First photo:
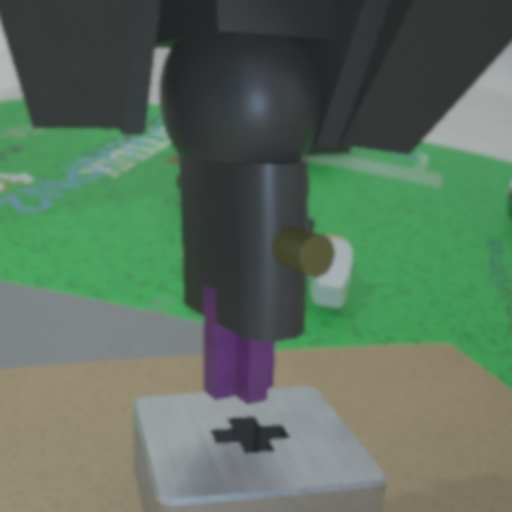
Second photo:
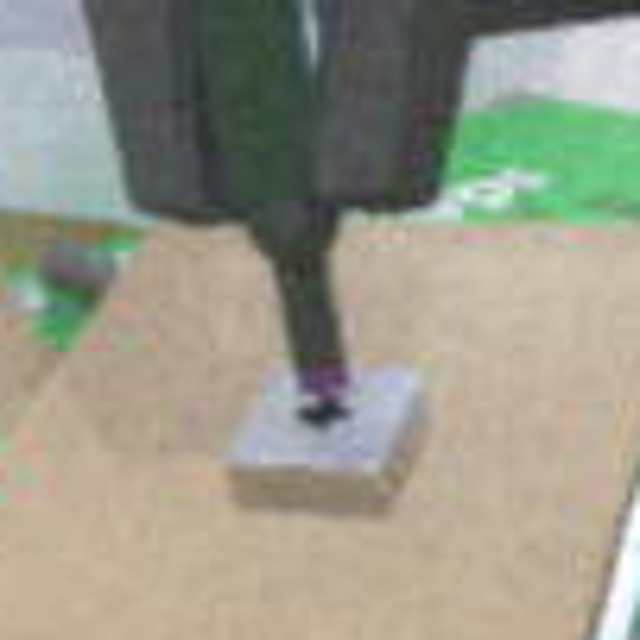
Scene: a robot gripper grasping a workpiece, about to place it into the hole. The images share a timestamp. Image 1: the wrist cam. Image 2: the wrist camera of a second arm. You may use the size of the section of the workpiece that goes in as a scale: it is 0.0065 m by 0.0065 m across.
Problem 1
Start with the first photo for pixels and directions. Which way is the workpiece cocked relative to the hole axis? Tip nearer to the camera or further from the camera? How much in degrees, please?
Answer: 0.0°
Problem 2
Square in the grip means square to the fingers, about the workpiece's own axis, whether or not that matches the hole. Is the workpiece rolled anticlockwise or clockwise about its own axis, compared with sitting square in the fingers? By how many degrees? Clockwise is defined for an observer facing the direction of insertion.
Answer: 17.4° anticlockwise
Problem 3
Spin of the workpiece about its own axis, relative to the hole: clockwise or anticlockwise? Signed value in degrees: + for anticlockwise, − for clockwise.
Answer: 17.3
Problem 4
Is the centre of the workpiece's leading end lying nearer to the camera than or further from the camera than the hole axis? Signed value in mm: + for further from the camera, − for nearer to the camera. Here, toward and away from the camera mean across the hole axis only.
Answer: 0.3
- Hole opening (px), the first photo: [250, 433]
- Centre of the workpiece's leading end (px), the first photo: [238, 390]
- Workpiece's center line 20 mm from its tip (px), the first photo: [239, 174]
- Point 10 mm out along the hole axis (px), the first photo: [254, 334]
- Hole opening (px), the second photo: [324, 413]
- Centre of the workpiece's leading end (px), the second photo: [326, 389]
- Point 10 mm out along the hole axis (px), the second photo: [312, 348]
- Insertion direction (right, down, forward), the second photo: [0.19, 0.77, 0.61]
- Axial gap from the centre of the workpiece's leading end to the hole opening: 4.3 mm
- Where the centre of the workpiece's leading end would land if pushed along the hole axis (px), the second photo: [331, 416]
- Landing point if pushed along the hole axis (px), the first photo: [237, 431]
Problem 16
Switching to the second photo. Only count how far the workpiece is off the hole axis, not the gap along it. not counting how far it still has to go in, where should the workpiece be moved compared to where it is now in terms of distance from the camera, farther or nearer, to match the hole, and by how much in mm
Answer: farther, 1.1 mm
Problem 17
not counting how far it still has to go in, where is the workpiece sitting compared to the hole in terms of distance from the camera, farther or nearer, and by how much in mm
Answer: nearer, 1.1 mm
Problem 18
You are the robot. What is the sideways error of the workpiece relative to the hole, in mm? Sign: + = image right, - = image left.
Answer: +0.8 mm
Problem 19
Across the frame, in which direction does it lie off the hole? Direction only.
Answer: right
